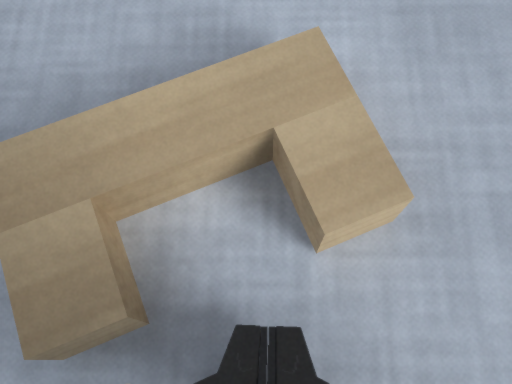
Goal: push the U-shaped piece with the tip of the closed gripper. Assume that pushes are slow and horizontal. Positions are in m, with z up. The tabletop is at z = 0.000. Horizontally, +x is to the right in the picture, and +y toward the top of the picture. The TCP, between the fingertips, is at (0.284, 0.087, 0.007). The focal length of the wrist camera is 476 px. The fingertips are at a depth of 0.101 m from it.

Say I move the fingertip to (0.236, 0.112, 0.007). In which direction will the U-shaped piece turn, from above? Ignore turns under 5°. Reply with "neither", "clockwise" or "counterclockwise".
clockwise

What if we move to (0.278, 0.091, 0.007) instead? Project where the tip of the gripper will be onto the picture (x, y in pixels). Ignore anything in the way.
(238, 351)
